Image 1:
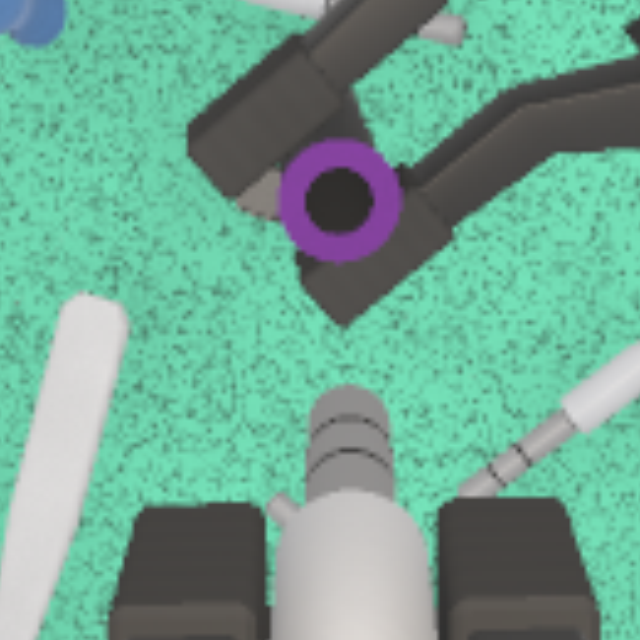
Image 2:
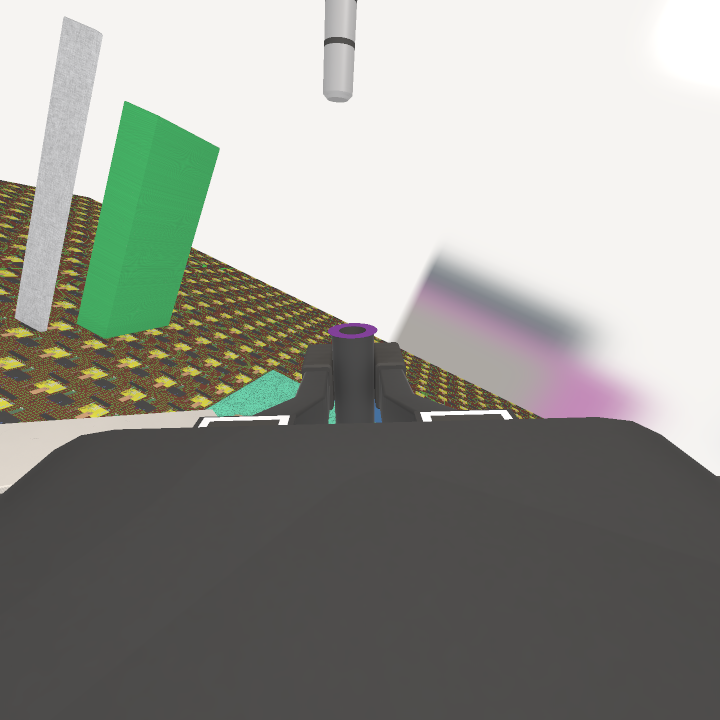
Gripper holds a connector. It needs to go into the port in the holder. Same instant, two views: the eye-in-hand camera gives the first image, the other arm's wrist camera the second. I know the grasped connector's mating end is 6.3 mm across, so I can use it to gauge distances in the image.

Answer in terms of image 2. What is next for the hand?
Swing the connector's tail end 5° left, pivoting on its tip. Shift the connector 2 mm right and 5 mm towards the camera. Then push it straight in.
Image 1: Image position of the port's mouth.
[339, 201]
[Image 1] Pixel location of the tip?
[348, 420]
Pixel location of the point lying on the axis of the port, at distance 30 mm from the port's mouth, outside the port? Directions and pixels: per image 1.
[363, 286]
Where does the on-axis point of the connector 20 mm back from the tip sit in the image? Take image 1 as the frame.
[350, 508]
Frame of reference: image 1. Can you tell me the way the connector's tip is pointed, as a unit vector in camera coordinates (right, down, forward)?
[-0.01, -0.38, 0.93]
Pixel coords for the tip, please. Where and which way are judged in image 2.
[337, 99]
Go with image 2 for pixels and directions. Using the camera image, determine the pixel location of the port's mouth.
[352, 330]
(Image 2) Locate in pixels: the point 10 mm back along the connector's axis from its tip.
[339, 43]
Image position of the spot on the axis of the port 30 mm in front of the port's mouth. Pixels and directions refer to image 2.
[349, 200]
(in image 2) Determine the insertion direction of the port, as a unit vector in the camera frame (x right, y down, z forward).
[0.03, 0.93, 0.37]
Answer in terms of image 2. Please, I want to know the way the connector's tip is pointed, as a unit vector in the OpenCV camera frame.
[-0.05, 0.93, 0.35]
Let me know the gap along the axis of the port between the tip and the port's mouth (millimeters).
50
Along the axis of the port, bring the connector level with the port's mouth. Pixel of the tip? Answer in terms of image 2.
[345, 324]
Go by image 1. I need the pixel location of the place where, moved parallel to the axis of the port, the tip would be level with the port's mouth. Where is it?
[311, 248]
